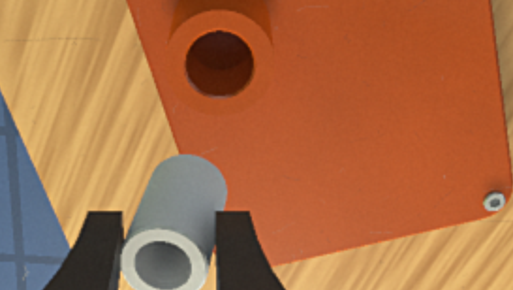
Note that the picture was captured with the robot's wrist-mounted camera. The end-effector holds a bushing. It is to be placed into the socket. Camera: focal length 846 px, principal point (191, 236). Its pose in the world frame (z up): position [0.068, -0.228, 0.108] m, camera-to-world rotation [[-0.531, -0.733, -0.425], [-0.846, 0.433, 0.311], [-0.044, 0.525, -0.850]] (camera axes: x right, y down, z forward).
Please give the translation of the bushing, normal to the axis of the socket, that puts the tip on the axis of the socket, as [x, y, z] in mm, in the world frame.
[2.2, -6.6, 0.0]

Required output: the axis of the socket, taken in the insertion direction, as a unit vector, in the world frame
[0.00, 0.00, -1.00]

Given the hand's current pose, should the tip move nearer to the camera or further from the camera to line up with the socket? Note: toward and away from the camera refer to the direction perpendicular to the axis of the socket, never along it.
Nearer

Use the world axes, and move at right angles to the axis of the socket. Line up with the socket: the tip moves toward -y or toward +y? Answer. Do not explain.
-y
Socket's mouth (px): (219, 64)
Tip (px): (187, 189)
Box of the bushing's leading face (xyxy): [149, 154, 226, 223]
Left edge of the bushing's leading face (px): (149, 185)
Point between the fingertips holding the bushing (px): (169, 224)
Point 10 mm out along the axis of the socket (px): (218, 83)
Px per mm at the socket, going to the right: 4.9
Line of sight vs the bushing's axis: 30 degrees
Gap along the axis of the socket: 43.5 mm
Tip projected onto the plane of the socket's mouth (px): (197, 89)
